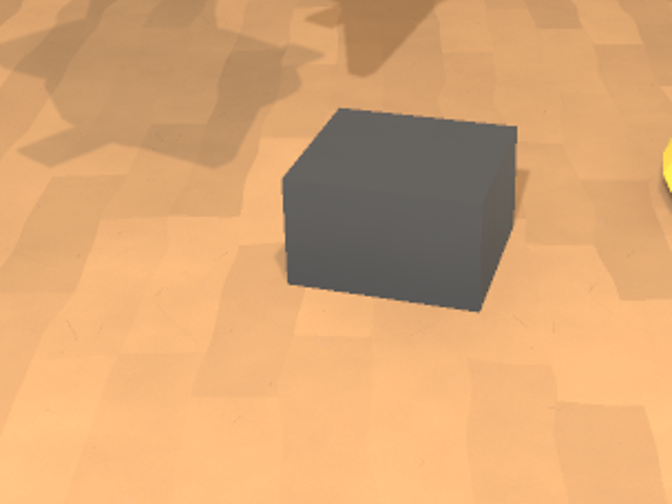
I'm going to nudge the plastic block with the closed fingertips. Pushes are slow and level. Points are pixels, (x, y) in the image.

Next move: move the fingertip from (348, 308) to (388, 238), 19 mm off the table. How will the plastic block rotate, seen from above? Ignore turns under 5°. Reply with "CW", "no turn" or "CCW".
no turn
